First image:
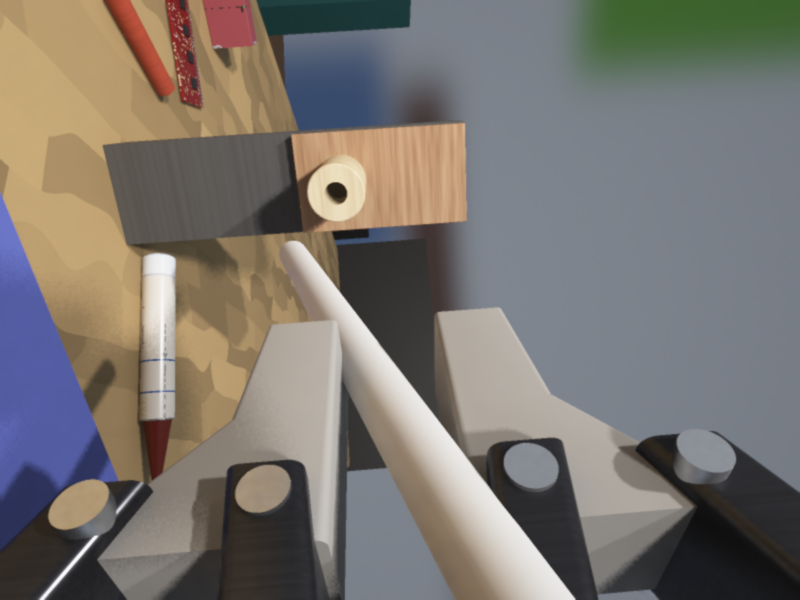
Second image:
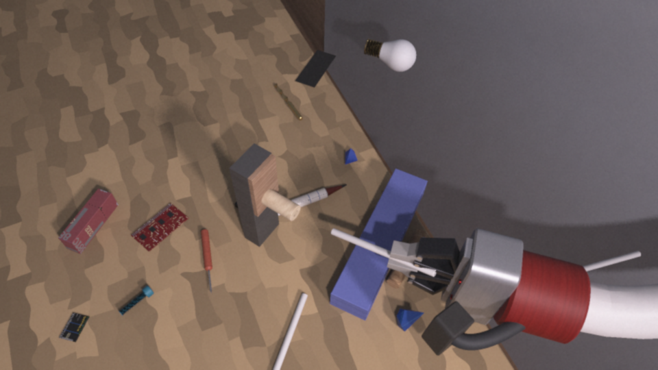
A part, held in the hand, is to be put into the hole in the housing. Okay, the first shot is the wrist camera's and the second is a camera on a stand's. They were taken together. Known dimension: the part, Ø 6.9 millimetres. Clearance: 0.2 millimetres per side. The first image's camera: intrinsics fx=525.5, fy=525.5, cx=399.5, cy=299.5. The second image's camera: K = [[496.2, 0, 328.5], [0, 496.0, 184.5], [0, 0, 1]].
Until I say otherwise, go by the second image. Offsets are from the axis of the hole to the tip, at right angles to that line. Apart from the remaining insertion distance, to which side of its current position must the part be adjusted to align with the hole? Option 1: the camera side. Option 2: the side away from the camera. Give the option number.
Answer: 1
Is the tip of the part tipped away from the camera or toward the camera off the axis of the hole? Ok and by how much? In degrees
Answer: away, 14 degrees
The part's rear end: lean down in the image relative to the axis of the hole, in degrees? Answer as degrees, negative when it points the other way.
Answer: -7
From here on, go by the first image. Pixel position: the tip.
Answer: (293, 254)
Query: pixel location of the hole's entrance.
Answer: (336, 193)
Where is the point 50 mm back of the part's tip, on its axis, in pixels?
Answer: (334, 320)
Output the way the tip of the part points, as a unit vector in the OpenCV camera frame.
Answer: [-0.32, -0.30, 0.90]
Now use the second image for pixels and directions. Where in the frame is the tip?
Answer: (333, 231)
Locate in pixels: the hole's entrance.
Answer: (295, 213)
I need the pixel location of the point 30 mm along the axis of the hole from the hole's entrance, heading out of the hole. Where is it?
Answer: (319, 227)
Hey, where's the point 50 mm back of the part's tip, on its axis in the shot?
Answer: (373, 248)
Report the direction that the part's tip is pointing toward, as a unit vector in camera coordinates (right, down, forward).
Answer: [-0.81, -0.29, 0.51]
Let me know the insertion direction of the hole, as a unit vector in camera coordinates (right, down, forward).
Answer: [-0.83, -0.46, 0.30]
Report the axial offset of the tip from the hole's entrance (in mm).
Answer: 42 mm
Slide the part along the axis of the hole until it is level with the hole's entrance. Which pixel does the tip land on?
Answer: (300, 212)
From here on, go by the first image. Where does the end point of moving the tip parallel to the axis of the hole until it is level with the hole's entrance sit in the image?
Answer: (310, 222)
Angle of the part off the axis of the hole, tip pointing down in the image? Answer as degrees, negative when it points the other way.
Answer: 1
